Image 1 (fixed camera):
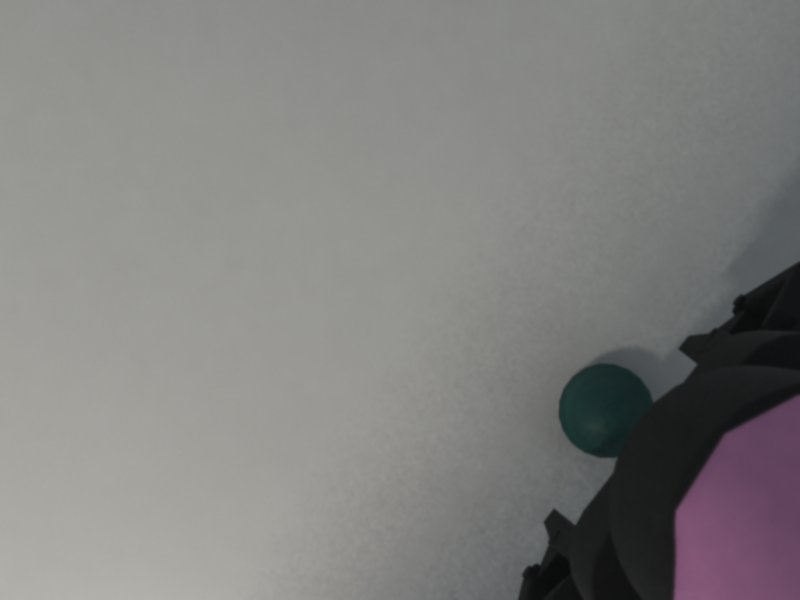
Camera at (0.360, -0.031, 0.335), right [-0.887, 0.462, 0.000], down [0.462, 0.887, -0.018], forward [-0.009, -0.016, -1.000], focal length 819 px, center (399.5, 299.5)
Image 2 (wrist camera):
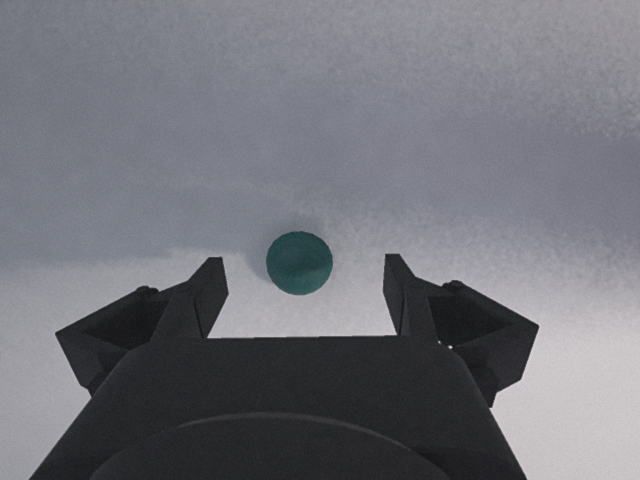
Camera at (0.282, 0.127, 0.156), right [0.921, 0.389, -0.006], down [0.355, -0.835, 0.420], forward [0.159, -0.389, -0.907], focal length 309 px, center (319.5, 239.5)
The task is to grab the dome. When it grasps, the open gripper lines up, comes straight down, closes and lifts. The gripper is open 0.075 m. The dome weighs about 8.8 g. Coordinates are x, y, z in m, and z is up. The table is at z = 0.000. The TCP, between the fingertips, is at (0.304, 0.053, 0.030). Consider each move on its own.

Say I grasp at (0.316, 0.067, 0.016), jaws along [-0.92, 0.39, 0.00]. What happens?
The fingers miss it, and close on air.

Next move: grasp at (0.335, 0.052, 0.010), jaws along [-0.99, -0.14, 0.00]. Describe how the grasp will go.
A finger hits the dome on the way in.

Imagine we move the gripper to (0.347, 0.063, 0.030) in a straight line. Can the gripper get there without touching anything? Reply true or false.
true
